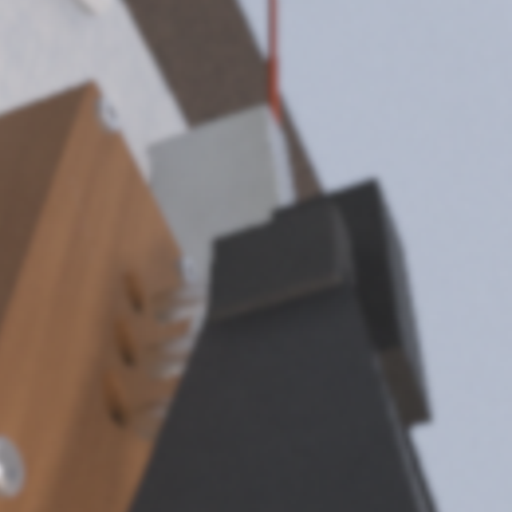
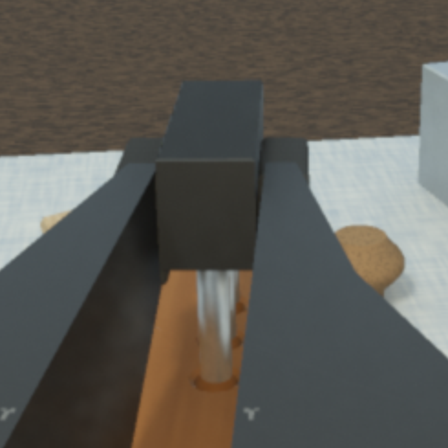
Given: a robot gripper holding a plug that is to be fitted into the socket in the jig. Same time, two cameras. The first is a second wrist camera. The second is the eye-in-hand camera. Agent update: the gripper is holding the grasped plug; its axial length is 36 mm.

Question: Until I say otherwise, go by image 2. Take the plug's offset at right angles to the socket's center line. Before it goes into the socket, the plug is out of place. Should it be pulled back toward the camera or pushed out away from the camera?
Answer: Pushed out
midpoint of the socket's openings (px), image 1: (126,341)
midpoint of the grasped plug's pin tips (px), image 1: (148,362)
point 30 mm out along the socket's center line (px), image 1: (327,283)
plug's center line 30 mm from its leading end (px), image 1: (358,302)
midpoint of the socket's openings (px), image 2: (221,338)
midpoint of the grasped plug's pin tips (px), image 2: (221,334)
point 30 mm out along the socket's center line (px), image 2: (215,167)
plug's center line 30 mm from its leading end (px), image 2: (215,155)
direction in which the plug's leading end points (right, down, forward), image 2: [0.01, 0.93, 0.37]
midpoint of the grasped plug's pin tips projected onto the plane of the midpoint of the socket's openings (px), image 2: (222,355)
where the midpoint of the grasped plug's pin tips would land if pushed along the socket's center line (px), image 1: (123,369)

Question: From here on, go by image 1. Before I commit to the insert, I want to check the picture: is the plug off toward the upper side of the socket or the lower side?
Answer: It's off toward the lower side in the picture.

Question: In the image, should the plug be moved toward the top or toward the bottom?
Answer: Top
